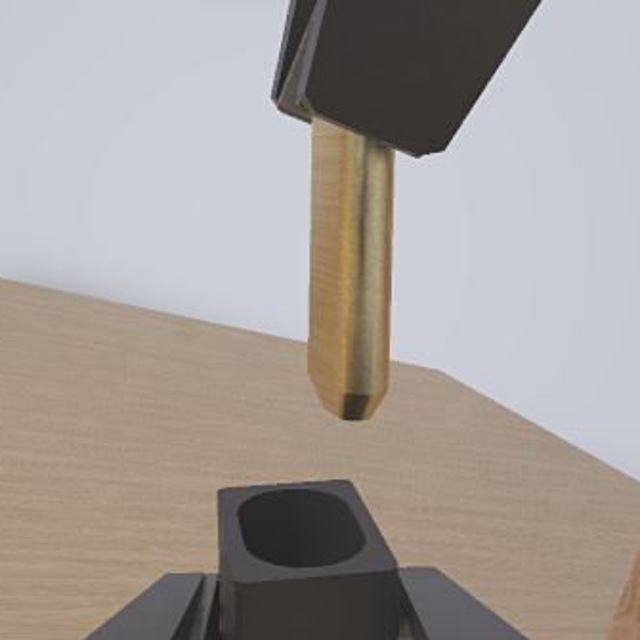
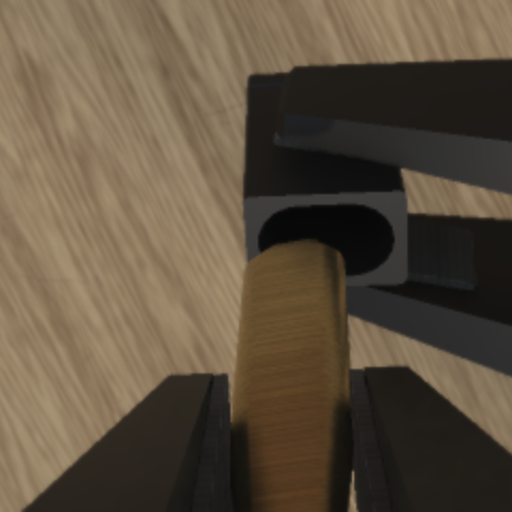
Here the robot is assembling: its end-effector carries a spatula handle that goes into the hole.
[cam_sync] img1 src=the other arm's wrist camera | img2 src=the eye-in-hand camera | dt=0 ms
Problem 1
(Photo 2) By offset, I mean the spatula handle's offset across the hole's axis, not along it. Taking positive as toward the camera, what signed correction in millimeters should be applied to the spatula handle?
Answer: -7.0 mm
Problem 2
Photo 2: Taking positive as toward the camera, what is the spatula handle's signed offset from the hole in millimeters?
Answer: +7.0 mm
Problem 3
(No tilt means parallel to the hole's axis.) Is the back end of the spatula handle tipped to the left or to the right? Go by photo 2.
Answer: left
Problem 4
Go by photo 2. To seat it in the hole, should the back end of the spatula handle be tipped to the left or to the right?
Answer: right
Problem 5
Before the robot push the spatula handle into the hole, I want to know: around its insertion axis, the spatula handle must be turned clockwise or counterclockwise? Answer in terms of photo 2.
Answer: Clockwise
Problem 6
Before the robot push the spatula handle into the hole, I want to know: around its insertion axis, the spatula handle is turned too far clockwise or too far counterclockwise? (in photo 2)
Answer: Too far counterclockwise
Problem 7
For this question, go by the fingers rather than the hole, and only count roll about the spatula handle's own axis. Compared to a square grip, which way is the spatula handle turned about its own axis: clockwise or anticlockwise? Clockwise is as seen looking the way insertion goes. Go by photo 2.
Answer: Anticlockwise
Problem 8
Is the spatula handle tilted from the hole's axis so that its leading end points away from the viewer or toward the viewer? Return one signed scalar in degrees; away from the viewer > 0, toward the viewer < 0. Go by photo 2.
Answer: 2
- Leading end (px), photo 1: (346, 411)
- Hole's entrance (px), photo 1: (299, 524)
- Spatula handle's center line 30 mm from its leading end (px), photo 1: (351, 168)
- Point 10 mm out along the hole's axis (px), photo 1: (297, 443)
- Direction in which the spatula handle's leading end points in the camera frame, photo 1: [-0.01, 1.00, 0.10]
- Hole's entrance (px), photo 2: (325, 241)
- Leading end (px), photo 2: (294, 253)
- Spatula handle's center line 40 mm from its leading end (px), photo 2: (291, 466)
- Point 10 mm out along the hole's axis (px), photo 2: (329, 282)
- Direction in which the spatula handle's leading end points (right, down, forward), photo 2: [0.06, -0.37, 0.93]
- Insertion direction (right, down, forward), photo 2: [0.03, -0.40, 0.92]
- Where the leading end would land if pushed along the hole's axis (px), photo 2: (292, 206)
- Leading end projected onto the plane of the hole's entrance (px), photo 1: (347, 503)
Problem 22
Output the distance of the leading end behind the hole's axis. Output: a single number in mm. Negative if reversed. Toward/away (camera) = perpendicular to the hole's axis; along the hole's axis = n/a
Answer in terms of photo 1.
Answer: 6.2
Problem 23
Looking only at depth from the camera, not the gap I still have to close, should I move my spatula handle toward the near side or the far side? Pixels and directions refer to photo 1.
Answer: Toward the near side.
